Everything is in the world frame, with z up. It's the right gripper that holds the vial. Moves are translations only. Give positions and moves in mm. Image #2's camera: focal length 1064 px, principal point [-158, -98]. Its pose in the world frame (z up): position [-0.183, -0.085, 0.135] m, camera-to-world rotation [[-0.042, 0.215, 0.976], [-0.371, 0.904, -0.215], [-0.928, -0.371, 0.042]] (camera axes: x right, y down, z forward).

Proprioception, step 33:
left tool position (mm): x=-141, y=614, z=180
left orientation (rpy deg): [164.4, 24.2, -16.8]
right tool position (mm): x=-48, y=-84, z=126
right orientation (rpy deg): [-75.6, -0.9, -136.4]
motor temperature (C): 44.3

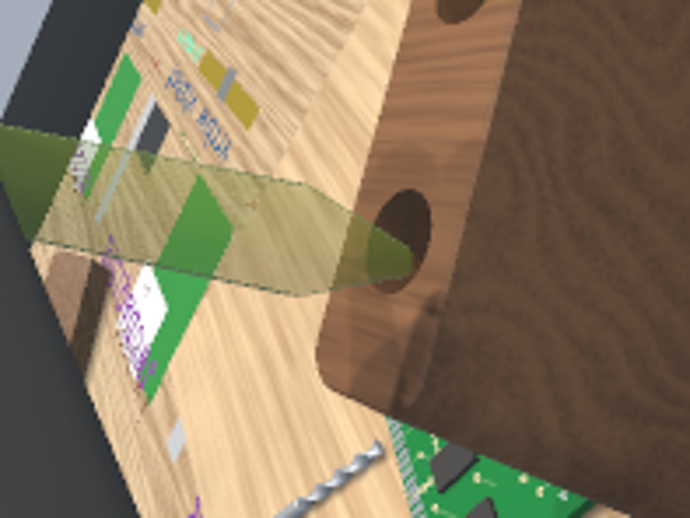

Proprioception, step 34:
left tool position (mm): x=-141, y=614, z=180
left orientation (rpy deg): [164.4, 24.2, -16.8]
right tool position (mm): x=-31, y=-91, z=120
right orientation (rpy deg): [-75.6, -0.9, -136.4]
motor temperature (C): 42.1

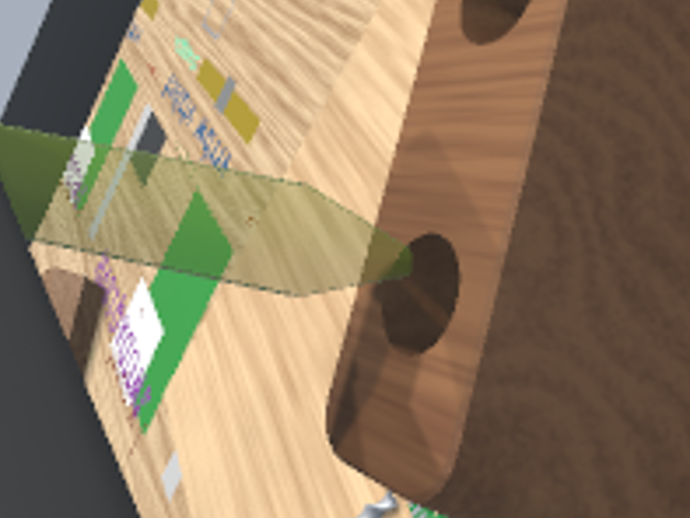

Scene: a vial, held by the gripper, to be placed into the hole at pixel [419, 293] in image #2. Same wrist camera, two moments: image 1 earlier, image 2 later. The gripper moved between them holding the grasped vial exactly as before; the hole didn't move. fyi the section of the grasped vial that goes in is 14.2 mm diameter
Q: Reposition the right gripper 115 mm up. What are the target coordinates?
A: x=-31, y=-91, z=235
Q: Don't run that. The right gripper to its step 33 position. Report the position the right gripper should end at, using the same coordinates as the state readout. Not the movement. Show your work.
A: Now at x=-31, y=-91, z=120
Move by x=-17, y=7, z=6
x: -31 - 17 = -48
y: -91 + 7 = -84
z: 120 + 6 = 126
So: x=-48, y=-84, z=126
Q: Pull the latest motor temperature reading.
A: 42.1 C
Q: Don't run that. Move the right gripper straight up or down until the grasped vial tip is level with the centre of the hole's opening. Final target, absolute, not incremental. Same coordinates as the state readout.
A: x=-31, y=-91, z=119
